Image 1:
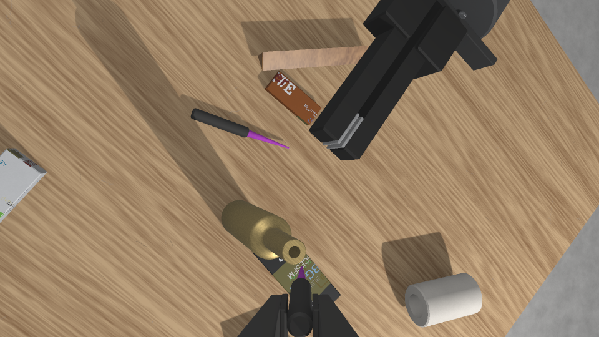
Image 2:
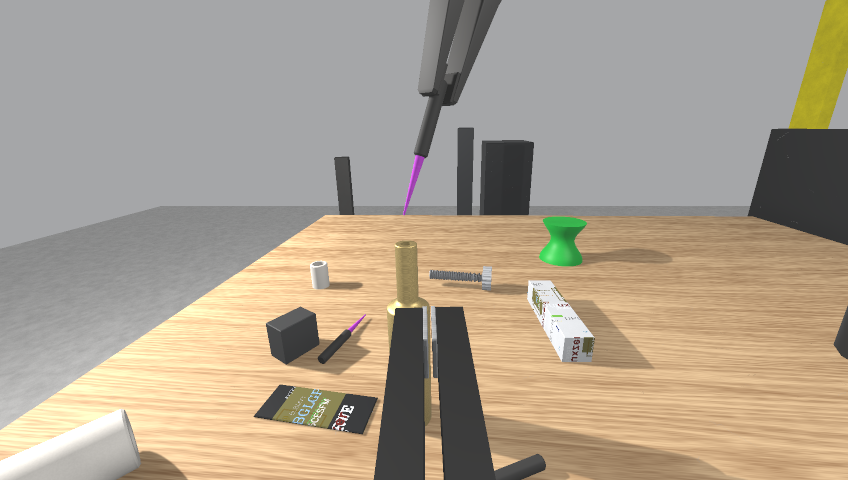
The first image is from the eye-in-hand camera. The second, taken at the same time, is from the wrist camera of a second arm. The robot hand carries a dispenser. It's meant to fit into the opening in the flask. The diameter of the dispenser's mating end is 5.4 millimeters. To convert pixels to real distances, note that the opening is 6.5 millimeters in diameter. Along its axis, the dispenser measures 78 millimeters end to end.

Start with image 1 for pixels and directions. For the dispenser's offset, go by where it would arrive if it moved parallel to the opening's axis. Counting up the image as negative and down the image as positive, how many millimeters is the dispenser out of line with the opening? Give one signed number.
+3.8 mm
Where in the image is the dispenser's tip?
[301, 267]
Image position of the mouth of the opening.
[294, 252]
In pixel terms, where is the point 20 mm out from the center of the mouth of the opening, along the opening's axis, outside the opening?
[308, 260]
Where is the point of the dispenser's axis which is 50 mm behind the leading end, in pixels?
[300, 298]
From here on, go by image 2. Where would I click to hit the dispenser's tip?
[403, 215]
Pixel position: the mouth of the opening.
[405, 243]
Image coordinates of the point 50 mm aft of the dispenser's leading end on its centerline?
[427, 130]
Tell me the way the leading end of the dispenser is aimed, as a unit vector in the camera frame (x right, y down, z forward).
[-0.27, 0.96, 0.08]
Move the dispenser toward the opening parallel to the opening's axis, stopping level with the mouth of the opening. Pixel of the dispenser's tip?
[404, 241]
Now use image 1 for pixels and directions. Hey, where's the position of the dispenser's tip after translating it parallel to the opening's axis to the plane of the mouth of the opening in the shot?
[290, 259]
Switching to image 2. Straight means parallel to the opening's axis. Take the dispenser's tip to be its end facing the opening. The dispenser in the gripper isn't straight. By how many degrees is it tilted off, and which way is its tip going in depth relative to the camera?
12.0°, tip toward the camera
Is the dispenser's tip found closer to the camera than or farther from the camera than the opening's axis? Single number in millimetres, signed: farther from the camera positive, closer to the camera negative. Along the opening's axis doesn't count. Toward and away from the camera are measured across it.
4.3
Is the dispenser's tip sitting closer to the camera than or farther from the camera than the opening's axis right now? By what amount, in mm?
farther, 4.3 mm
